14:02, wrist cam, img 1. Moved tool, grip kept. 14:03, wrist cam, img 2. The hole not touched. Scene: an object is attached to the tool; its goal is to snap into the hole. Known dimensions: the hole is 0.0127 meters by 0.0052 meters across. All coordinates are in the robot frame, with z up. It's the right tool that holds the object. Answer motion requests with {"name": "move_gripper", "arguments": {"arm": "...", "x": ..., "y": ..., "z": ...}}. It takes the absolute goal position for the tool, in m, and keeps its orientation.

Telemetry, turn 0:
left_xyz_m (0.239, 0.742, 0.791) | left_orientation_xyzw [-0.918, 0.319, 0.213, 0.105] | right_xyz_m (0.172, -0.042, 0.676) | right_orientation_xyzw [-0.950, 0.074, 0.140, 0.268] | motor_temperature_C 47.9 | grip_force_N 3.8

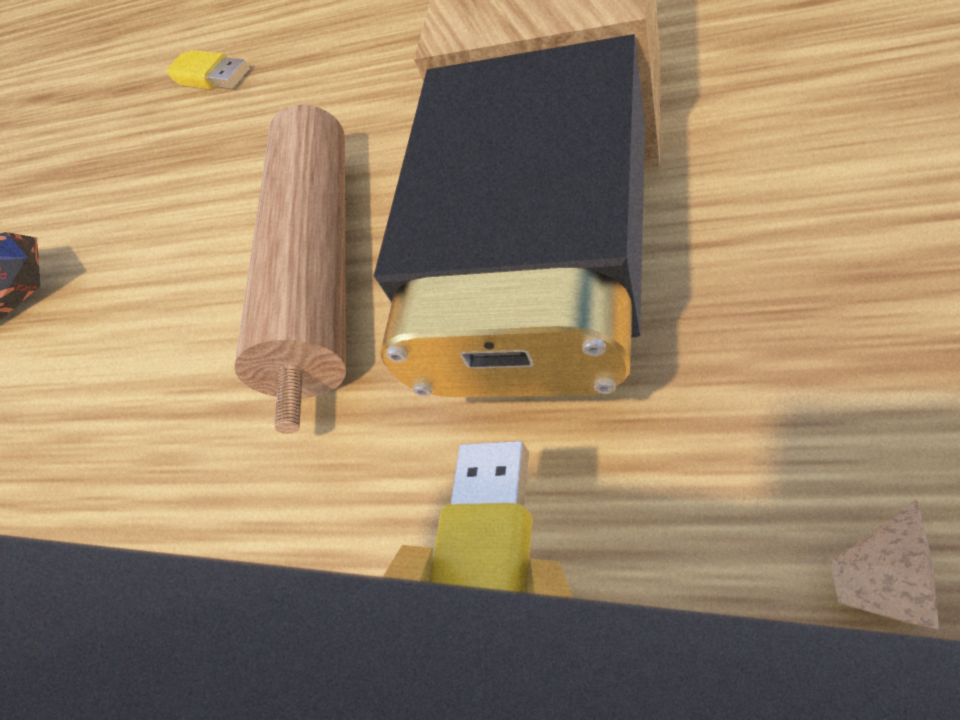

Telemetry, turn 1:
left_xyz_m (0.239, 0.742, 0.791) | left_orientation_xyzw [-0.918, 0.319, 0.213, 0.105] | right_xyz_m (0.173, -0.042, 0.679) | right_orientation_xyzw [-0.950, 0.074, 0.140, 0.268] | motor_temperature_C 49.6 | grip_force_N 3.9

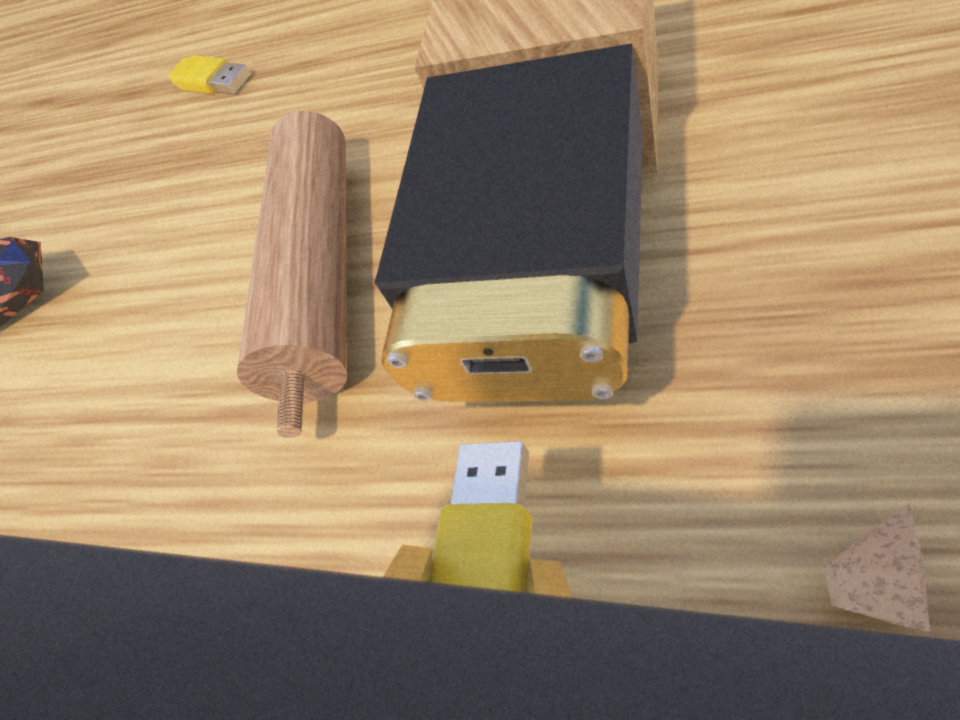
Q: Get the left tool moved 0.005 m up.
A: {"name": "move_gripper", "arguments": {"arm": "left", "x": 0.239, "y": 0.742, "z": 0.796}}
